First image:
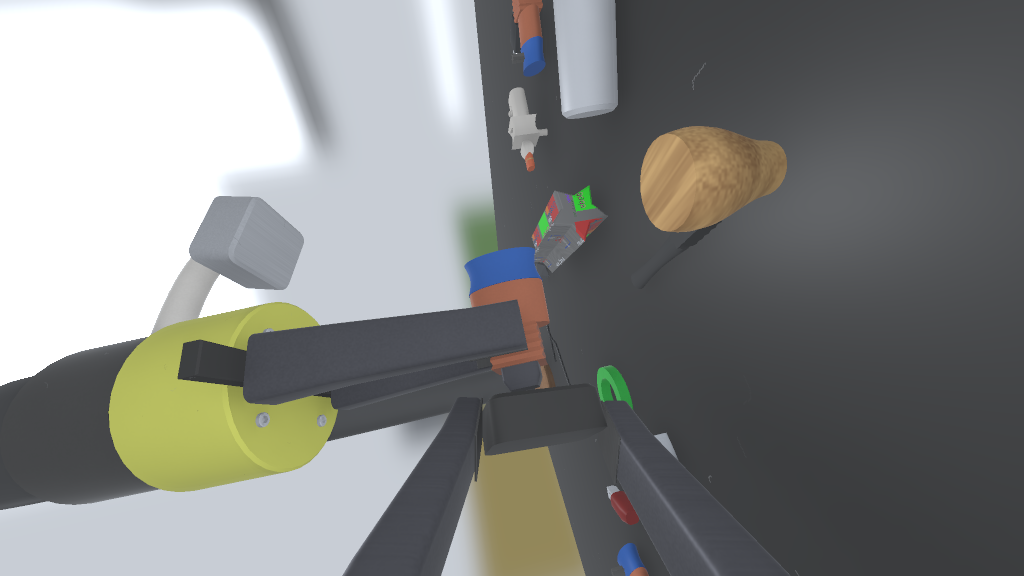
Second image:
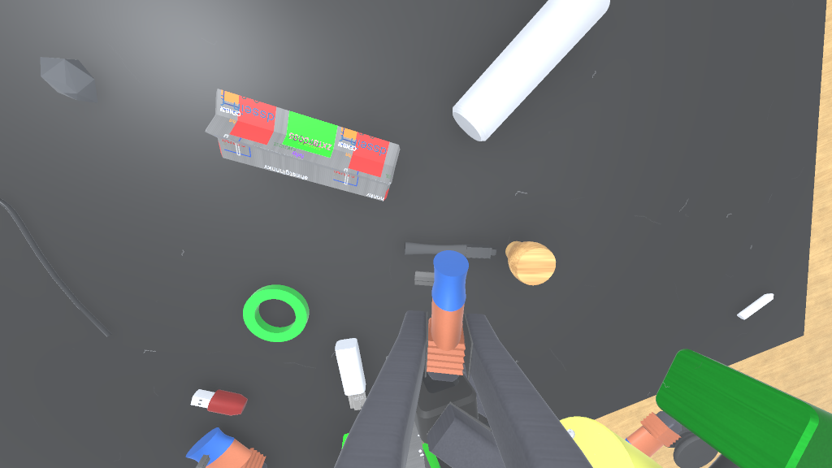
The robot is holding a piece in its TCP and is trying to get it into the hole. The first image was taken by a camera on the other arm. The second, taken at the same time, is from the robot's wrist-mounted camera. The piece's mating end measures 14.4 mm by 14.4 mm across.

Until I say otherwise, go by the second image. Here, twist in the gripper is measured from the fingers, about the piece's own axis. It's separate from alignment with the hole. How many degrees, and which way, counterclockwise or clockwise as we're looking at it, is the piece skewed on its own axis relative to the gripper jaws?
4 degrees clockwise
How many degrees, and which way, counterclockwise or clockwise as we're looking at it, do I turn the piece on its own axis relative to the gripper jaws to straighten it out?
4 degrees counterclockwise
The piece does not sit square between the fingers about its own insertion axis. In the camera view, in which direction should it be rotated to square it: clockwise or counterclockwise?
Counterclockwise
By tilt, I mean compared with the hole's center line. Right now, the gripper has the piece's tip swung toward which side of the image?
Left
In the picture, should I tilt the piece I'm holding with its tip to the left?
No
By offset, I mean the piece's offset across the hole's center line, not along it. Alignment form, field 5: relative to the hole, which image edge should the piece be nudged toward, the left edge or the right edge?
Left edge
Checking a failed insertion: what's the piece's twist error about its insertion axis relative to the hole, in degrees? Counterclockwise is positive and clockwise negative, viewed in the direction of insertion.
-23°
